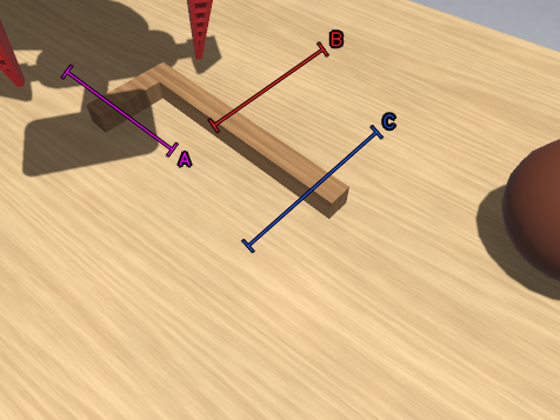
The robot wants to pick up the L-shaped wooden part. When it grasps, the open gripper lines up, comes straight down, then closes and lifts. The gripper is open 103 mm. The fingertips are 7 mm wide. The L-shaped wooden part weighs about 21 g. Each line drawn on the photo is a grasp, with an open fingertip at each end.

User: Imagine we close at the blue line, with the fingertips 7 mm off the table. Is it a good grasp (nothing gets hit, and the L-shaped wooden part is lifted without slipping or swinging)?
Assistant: Yes.
